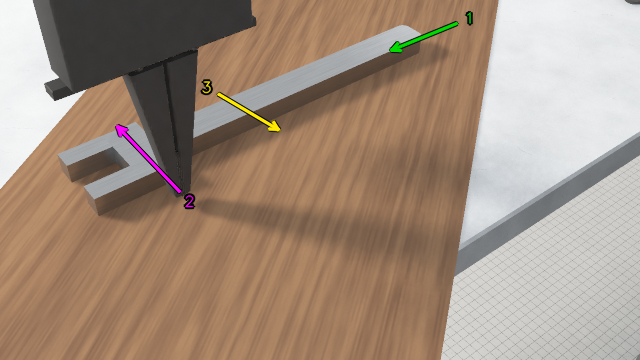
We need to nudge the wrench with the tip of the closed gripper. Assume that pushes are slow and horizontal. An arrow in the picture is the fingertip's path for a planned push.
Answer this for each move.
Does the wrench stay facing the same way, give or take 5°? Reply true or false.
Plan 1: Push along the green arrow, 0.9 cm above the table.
true
